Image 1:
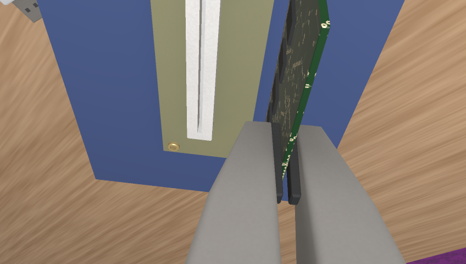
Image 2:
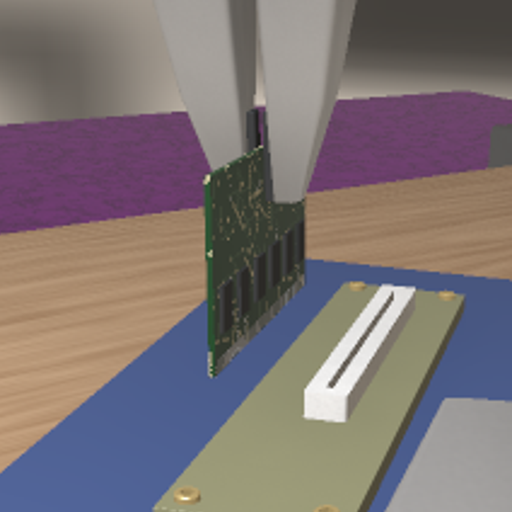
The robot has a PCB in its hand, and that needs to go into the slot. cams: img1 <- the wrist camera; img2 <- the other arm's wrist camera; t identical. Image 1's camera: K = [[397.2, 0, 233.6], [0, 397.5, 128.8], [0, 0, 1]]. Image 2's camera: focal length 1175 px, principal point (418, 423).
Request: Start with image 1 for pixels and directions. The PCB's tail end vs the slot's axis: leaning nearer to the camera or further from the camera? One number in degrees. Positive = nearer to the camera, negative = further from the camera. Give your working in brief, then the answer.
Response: Leading end at (282, 45)
30 mm back along its center line: (283, 111)
If it were straight, that would be at (282, 110)
The difference has a component of 1.2 px further from the camera
At about 2.45 px/mm, that's 1.2 / 2.45 = 0.5 mm
Its tail end leans asin(0.5 / 30) = 1° that way, so its leading end points nearer to the camera
Answer: -1
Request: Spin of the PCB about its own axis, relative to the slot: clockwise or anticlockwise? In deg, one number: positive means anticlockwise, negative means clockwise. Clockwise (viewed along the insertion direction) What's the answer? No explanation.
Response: +1
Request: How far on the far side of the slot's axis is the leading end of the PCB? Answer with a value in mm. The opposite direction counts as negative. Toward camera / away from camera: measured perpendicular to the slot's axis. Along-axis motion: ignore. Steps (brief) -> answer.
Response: Image 1: leading end at (282, 45), slot at (201, 56)
Image 2: leading end at (262, 325), slot at (367, 333)
Let g be the gap along the axis, d the offset away from image 1's camera, and s the offset to the right in image 1
s ≈ 27.6 mm
In image 1 it looks -9.4 mm out along the axis: 0.64 g + 0.76 d - 0.11 s = -9.4
In image 2 it looks 0.8 mm out along the axis: 0.94 g + 0.32 d + 0.07 s = 0.8
Solving: g = 2.3 mm, d = -10.3 mm
Answer: -10.3
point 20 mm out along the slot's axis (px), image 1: (193, 95)
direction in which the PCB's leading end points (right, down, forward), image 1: [0.07, -0.77, 0.64]
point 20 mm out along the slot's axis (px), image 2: (369, 264)
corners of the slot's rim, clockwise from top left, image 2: (392, 291), (398, 292), (335, 385), (327, 384)
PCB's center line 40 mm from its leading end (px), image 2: (261, 181)
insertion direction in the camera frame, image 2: [-0.05, 0.92, 0.40]
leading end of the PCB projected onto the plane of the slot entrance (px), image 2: (262, 334)
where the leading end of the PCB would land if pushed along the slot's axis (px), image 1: (282, 41)
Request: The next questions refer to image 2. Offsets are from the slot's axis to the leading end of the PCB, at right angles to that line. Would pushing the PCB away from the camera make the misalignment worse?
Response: No
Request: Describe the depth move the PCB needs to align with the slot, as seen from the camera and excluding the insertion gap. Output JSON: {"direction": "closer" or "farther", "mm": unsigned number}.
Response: {"direction": "farther", "mm": 3.2}
